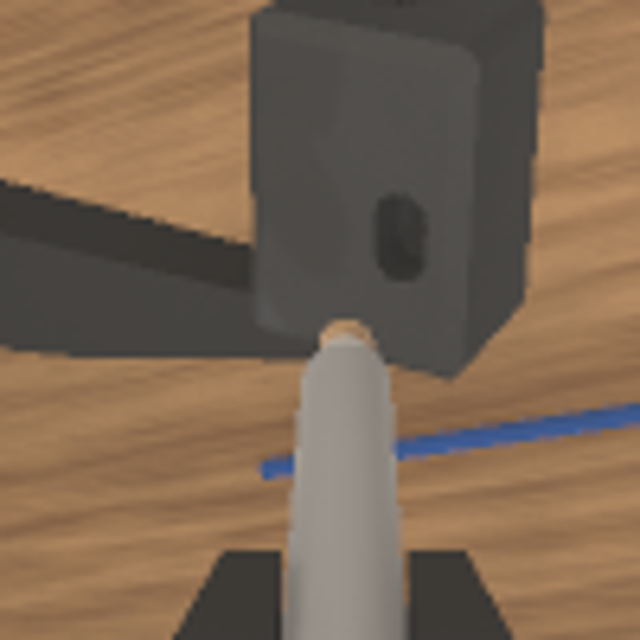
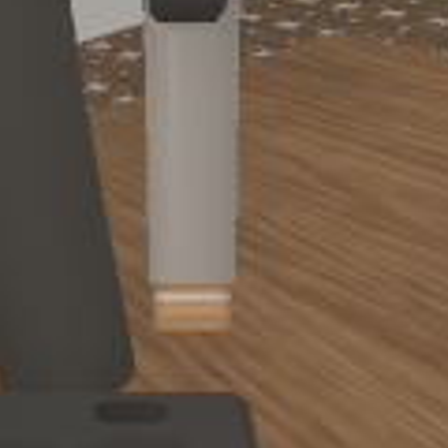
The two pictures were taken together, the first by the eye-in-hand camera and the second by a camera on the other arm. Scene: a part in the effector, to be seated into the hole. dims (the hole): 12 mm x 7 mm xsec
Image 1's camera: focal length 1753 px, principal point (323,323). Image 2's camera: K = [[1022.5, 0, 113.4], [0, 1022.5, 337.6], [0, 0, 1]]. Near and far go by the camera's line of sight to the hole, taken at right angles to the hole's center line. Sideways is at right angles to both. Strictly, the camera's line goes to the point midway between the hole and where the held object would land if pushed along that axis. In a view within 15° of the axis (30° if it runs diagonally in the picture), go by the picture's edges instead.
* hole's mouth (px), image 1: (399,239)
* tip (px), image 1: (346,359)
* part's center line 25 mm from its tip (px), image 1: (345,478)
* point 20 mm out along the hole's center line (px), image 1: (323,309)
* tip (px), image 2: (192,329)
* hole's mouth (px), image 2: (131,411)
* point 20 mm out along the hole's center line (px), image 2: (132,300)
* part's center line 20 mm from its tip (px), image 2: (192,199)
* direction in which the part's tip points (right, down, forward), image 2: [0.00, 1.00, 0.03]
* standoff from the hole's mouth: 15 mm
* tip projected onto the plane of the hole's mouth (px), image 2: (189,409)
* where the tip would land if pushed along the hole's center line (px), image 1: (399,306)

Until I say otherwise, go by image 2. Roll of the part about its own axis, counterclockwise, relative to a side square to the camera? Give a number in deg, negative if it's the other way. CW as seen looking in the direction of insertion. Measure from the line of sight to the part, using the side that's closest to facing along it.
4.8

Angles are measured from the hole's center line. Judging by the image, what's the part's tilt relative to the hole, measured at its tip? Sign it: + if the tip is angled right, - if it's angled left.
1.6°

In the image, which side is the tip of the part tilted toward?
Right

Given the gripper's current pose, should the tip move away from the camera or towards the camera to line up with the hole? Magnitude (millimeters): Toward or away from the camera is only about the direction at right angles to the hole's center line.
1 mm towards

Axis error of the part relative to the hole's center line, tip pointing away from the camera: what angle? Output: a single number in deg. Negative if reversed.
-27.1

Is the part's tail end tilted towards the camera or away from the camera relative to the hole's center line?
away

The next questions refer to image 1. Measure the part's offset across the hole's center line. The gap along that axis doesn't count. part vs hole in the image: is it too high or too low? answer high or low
low

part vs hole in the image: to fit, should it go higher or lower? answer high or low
high

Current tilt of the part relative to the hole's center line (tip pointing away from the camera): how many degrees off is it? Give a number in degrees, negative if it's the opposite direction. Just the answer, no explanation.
17.8

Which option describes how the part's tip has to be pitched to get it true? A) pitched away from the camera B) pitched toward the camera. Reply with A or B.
B

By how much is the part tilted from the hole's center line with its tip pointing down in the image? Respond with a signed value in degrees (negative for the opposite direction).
-20.8
